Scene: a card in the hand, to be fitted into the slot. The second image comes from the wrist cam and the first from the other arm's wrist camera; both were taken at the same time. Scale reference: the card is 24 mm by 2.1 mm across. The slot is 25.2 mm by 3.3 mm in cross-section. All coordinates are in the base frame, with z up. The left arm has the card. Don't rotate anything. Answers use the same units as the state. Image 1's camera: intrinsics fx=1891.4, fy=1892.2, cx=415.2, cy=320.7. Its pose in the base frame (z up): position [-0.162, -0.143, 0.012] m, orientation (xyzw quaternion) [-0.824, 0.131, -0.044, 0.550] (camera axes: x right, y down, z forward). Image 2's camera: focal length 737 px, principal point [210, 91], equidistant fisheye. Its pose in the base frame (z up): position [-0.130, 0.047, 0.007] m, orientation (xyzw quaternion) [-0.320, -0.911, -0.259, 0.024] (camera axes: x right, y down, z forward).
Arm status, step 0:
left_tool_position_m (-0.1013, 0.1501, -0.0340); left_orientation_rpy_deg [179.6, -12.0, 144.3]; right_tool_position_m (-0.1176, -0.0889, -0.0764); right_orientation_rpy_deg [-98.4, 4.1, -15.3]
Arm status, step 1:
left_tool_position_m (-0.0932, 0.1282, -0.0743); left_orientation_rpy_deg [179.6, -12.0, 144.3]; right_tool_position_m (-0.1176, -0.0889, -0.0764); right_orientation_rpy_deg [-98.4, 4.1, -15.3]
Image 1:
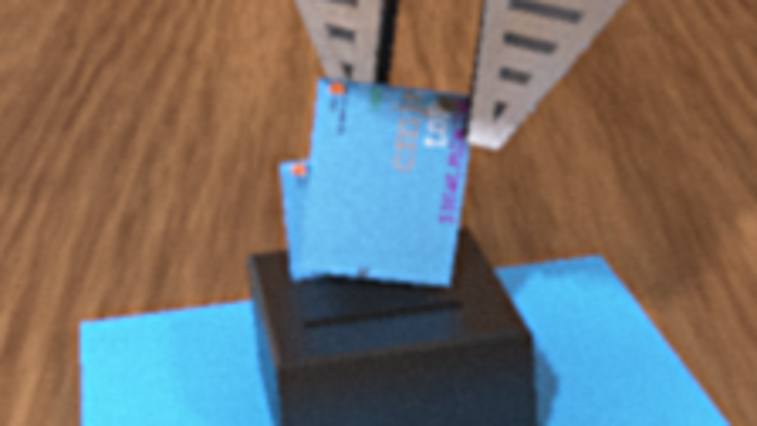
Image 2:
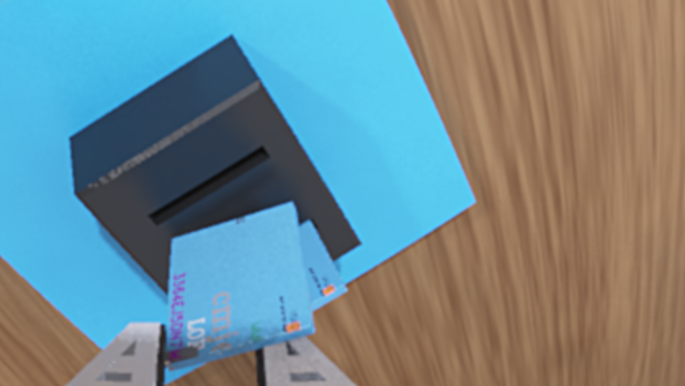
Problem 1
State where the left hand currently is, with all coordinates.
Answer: (-0.0932, 0.1282, -0.0743)
